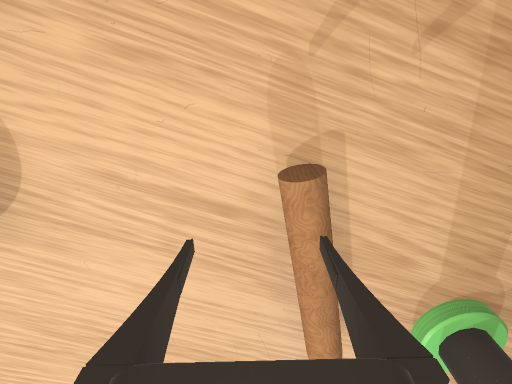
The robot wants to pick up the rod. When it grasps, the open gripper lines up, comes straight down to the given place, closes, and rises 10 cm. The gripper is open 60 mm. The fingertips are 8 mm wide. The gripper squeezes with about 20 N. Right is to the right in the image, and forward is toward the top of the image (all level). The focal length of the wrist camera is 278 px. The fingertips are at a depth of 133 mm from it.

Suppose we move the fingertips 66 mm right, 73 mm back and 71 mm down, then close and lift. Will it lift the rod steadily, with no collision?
No.

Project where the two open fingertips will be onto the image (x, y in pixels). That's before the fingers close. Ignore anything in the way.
(298, 268) and (372, 266)

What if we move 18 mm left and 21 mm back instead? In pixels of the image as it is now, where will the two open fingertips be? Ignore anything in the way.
(162, 280) and (280, 277)

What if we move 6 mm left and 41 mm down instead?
(196, 206) and (294, 203)
